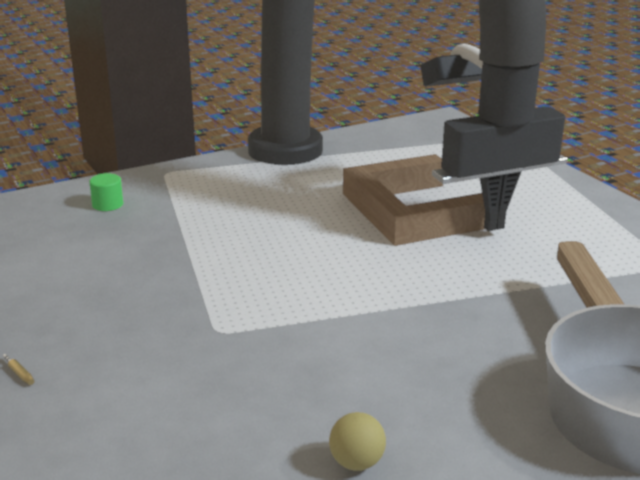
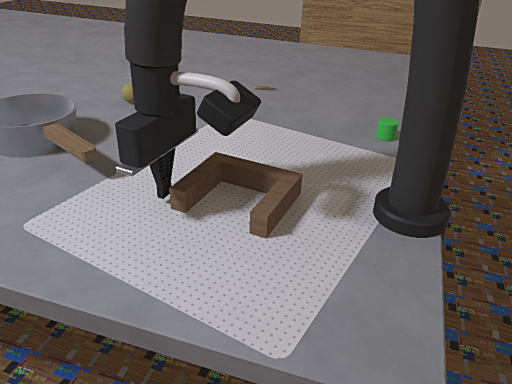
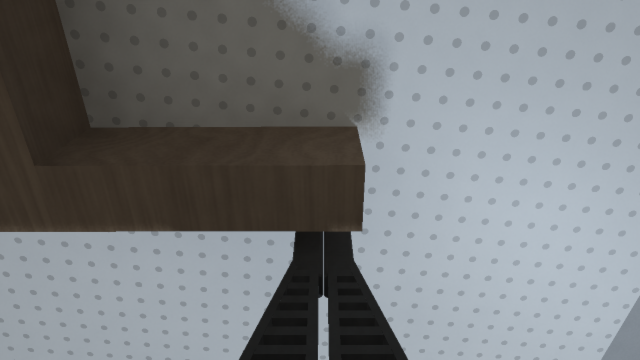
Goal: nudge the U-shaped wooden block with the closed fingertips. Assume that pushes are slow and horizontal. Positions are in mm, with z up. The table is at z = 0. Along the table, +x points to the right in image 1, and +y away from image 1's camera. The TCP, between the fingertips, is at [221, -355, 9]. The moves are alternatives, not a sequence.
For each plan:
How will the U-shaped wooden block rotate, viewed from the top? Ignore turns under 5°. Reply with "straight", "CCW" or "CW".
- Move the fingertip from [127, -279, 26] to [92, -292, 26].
CCW
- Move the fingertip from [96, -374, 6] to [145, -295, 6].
CCW
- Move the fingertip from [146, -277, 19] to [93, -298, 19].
CCW
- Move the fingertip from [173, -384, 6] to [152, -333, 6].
straight
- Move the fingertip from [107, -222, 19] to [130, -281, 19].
straight
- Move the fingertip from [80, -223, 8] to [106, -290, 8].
CCW
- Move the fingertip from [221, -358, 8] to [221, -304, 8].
CCW
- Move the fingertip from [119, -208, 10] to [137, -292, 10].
straight
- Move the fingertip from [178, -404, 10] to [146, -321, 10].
straight
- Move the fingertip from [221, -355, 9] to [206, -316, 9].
CCW
